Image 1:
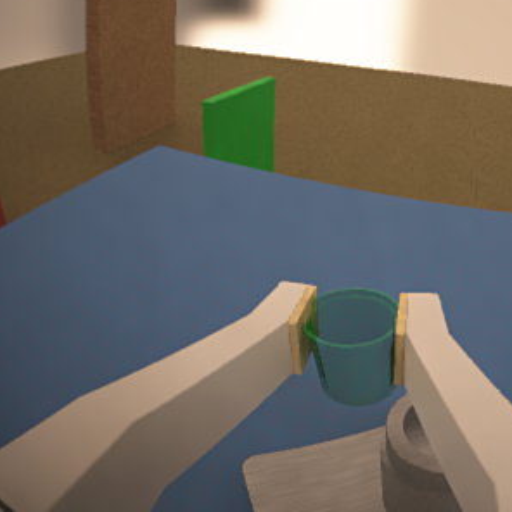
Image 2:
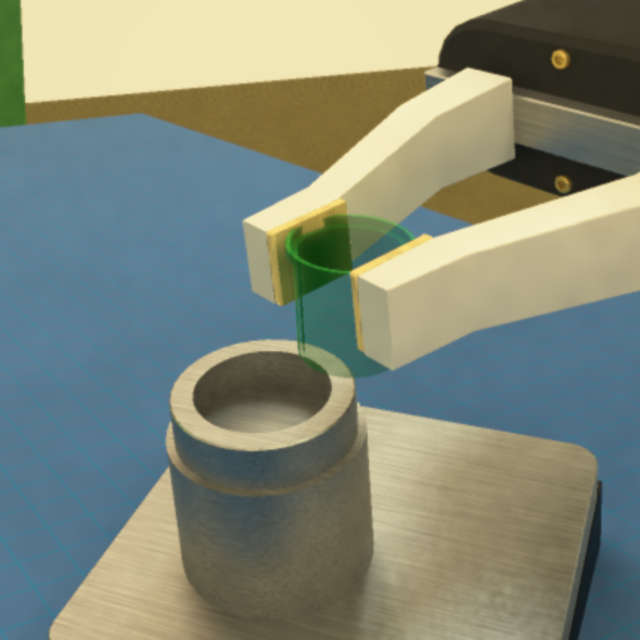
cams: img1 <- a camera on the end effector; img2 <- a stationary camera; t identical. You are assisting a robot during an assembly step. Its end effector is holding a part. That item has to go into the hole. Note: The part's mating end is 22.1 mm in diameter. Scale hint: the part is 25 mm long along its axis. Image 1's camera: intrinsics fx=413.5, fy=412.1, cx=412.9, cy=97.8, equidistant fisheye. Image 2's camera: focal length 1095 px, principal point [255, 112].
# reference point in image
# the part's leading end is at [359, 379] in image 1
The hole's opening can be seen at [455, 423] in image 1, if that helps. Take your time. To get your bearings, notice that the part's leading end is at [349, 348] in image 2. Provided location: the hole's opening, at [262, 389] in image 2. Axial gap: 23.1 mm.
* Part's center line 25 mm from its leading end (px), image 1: [351, 315]
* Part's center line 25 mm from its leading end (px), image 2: [350, 243]
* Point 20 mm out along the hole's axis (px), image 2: [254, 317]
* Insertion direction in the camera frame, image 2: [0.09, 0.93, 0.34]
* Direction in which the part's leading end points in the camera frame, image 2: [0.02, 0.94, 0.34]
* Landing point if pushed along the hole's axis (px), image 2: [355, 438]
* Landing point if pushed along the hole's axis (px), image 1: [362, 428]

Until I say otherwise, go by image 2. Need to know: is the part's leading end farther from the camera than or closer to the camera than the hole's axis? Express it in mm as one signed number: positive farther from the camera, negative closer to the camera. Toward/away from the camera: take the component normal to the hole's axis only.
-21.4

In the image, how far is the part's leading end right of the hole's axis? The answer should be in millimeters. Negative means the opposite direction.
20.5

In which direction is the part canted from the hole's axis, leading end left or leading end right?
Left

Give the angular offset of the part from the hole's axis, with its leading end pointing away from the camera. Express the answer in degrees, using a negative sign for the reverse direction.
0

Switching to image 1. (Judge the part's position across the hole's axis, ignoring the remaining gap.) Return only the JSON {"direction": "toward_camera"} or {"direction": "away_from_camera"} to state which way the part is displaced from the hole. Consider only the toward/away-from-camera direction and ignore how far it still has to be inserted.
{"direction": "toward_camera"}

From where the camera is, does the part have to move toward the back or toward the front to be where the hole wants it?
back
